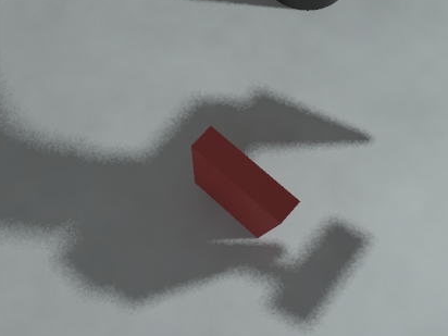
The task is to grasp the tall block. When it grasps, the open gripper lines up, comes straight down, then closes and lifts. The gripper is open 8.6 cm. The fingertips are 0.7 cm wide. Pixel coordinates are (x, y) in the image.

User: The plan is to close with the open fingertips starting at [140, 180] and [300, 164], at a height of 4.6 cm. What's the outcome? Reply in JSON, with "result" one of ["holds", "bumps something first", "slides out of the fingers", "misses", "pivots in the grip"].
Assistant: {"result": "holds"}
